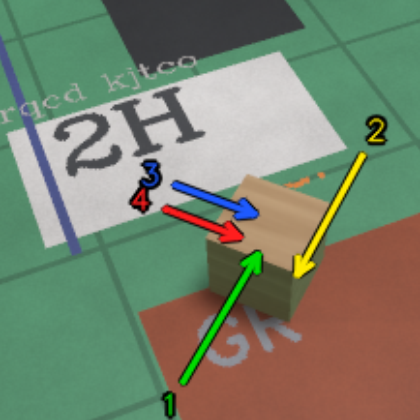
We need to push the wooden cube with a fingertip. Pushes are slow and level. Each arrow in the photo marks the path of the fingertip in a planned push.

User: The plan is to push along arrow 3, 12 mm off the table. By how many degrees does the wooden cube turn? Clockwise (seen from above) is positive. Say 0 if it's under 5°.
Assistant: 42
